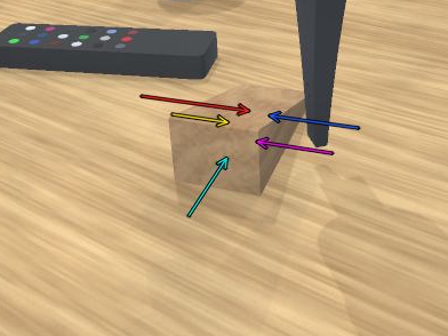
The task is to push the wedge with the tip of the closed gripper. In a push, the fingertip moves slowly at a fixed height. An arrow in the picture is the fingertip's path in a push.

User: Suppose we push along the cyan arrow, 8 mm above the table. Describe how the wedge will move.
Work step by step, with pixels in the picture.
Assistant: The push goes from (188, 215) to (226, 158).
In the picture, it goes mostly up.
The center of mass is at (240, 128). Projected to the push's height, it's at (241, 136).
The push's line passes through the center of mass.
Pushing up, through the center of mass, slides it with almost no turn.
Answer: It slides along with almost no turn.
